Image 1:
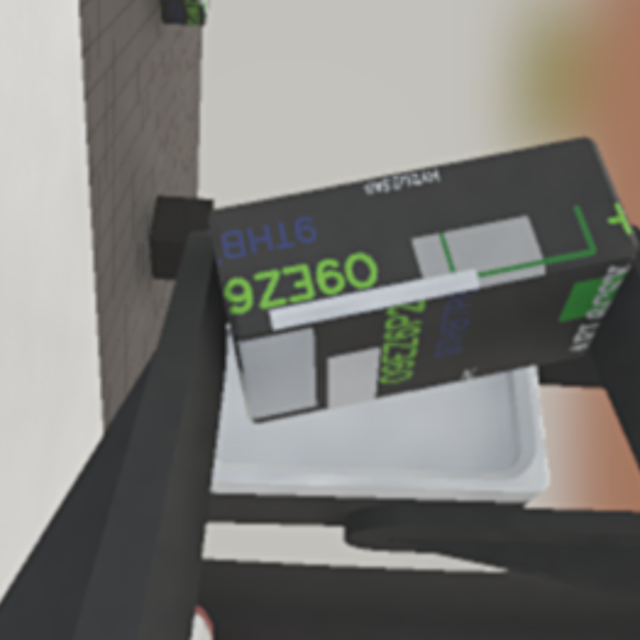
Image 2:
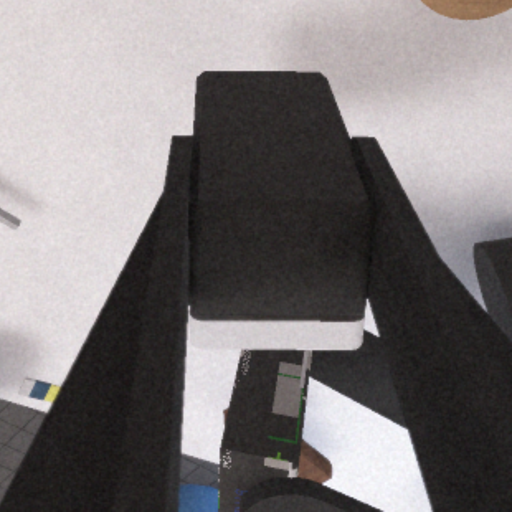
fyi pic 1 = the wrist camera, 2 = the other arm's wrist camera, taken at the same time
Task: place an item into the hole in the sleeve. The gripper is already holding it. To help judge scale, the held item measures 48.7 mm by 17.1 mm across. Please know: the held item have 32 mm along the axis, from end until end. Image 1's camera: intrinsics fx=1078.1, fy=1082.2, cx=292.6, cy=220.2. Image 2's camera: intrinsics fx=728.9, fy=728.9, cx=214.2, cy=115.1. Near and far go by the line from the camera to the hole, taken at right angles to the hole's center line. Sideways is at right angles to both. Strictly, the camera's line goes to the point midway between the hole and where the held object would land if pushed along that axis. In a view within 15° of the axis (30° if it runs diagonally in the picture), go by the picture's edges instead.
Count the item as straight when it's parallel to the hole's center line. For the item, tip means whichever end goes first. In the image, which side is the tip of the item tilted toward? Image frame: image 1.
Right

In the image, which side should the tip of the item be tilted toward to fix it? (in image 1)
Left

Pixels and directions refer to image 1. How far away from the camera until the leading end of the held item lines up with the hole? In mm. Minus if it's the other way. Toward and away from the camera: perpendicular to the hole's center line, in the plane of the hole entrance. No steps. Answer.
+2.9

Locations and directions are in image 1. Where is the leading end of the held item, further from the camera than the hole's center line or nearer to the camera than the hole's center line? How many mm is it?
nearer, 2.9 mm

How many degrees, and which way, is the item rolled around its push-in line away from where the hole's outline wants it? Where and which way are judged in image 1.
12° counterclockwise.

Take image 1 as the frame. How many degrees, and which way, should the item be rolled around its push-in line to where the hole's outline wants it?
12° clockwise.

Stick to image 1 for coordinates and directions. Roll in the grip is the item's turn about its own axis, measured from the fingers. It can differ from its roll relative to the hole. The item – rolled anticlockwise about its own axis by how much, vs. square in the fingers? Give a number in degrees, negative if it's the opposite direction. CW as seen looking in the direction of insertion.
+12
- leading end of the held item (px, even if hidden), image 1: [404, 337]
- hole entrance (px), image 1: [363, 395]
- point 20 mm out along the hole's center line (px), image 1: [386, 351]
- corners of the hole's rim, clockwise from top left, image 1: [204, 322], [513, 337], [527, 469], [198, 458]
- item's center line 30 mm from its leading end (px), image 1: [419, 237]
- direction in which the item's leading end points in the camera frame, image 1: [0.03, 0.49, 0.87]
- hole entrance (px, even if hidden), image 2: [265, 249]
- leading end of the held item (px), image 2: [274, 365]
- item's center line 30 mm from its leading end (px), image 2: [267, 440]
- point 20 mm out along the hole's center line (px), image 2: [262, 322]
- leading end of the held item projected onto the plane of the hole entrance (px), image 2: [280, 249]
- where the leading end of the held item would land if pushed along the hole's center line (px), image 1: [363, 413]
